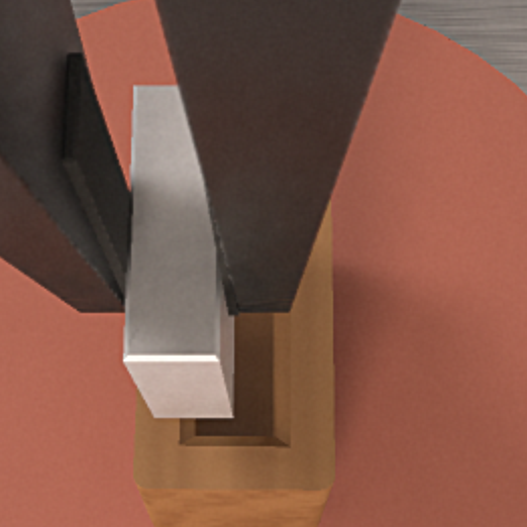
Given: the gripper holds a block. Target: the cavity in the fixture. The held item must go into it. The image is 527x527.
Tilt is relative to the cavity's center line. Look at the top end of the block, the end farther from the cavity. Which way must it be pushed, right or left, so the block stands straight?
Right
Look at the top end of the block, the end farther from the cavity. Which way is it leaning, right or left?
Left
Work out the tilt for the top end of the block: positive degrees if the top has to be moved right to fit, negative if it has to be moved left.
+3.0°
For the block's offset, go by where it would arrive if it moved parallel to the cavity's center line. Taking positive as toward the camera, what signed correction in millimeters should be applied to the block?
-1.0 mm
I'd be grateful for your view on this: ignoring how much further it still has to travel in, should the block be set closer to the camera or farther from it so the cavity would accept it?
farther
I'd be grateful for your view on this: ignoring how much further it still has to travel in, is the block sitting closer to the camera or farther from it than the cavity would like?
closer
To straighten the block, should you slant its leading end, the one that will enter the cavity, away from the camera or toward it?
toward
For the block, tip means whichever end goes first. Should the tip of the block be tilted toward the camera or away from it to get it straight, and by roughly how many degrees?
Toward the camera, 3.7°
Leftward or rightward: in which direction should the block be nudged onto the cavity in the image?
Rightward
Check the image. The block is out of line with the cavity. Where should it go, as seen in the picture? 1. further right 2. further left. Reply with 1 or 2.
1
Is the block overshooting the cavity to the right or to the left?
left
